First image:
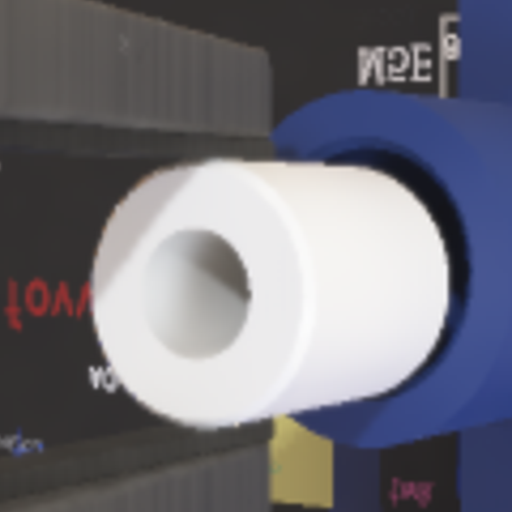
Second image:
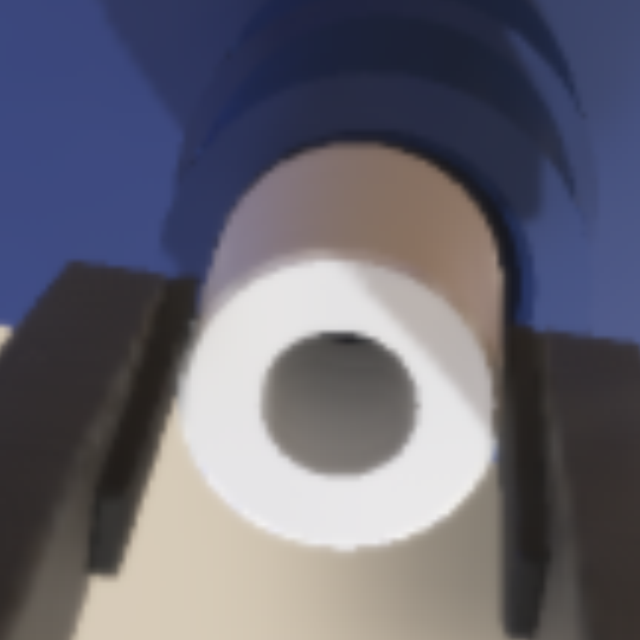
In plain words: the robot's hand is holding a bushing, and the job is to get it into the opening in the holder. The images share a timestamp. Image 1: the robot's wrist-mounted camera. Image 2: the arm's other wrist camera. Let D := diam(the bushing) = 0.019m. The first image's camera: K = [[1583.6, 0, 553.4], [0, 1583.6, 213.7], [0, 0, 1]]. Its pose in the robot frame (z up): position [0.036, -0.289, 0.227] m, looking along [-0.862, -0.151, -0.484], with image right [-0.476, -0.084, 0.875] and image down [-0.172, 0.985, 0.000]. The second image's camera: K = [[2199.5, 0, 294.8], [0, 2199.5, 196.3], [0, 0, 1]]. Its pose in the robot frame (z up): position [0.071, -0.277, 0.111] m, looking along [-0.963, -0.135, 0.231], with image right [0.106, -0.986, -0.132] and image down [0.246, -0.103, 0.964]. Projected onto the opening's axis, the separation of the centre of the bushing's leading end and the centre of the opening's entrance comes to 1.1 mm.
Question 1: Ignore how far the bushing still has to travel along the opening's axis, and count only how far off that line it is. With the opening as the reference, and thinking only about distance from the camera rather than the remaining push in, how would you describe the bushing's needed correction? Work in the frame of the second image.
Further from the camera
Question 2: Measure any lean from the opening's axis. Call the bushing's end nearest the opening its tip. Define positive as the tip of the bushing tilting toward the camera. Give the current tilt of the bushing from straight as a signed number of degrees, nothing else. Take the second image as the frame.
6
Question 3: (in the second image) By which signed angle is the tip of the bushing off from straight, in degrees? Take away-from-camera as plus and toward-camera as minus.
-6°
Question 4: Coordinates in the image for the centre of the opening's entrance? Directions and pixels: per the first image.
(359, 268)
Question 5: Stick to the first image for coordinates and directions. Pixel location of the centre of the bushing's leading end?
(345, 282)
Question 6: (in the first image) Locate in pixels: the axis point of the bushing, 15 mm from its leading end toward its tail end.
(239, 290)
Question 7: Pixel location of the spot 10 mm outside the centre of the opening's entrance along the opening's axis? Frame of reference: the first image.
(282, 273)
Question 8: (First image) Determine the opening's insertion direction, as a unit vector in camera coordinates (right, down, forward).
[0.48, -0.01, 0.88]
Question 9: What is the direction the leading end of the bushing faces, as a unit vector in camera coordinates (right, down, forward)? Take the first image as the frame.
[0.39, 0.00, 0.92]
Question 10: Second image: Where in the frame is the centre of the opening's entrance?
(372, 288)
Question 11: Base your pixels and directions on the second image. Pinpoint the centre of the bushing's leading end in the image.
(357, 280)
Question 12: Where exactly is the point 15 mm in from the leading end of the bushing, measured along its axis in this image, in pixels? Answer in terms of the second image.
(344, 368)
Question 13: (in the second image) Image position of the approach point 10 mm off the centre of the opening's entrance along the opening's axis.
(366, 330)
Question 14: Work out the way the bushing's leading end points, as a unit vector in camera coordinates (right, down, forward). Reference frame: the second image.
[0.08, -0.32, 0.94]
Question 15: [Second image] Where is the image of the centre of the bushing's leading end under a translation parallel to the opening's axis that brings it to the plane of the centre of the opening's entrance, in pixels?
(357, 275)
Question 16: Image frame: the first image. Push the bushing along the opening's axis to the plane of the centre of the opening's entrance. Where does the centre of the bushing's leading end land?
(352, 281)
